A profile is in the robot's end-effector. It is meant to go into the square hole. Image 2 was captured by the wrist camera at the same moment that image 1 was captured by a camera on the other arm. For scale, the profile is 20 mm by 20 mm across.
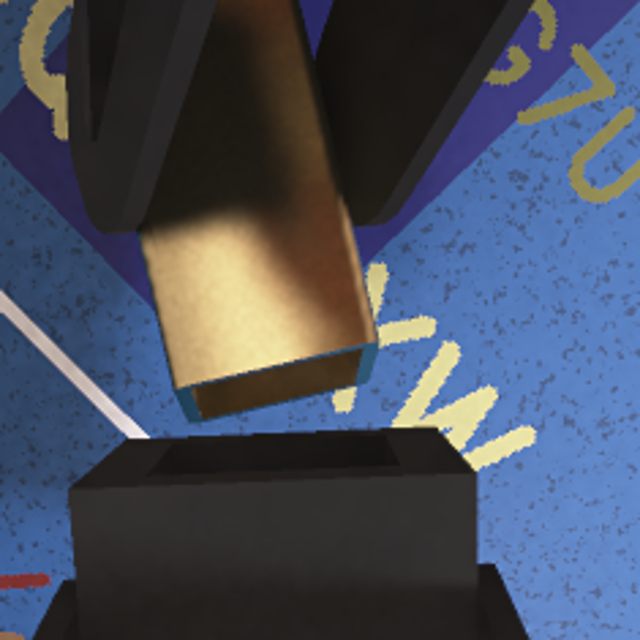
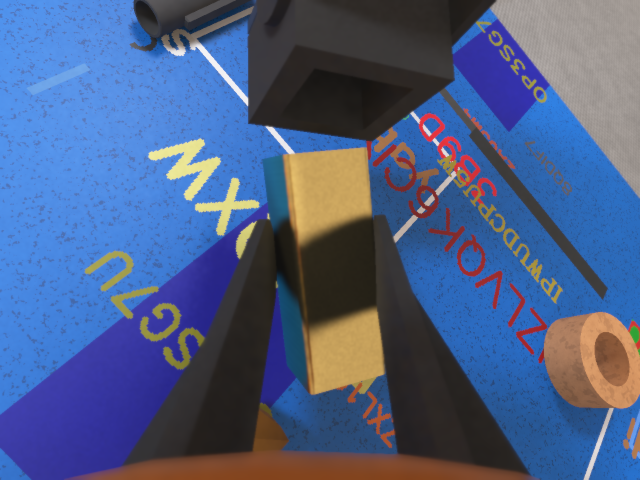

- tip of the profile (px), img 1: [277, 386]
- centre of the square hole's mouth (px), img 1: [276, 453]
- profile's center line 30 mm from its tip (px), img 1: [210, 99]
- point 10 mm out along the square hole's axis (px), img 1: [270, 337]
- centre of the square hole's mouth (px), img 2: [342, 103]
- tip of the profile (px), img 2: [312, 153]
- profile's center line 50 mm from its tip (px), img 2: [332, 353]
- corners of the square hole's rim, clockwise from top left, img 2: [314, 68], [414, 88], [363, 130], [278, 117]
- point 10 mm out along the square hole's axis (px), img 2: [344, 150]
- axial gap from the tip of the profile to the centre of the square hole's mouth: 4.5 mm
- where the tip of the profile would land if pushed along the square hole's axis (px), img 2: [311, 135]
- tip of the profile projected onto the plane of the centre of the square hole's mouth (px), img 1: [279, 430]

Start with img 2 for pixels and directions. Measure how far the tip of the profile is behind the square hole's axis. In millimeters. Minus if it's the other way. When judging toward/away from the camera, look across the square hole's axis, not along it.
+15.5

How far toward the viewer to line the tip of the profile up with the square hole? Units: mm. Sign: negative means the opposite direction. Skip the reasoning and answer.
+15.5

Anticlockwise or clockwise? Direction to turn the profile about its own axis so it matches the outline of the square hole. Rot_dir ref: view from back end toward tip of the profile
clockwise

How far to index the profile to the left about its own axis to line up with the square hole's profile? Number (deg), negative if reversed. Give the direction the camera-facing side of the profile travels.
-3

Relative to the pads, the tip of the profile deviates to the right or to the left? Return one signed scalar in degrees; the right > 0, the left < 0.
-3

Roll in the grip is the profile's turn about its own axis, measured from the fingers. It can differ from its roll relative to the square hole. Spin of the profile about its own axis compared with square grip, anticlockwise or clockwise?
clockwise

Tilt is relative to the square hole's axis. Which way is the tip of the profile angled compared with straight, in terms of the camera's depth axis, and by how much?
Toward the camera, 19°

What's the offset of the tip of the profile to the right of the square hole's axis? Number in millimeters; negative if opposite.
-7.0

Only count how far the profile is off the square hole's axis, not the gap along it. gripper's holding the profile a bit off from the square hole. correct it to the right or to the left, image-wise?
to the right

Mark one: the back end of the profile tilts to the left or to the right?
right

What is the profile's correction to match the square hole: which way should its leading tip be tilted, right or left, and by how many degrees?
Right, 4 degrees
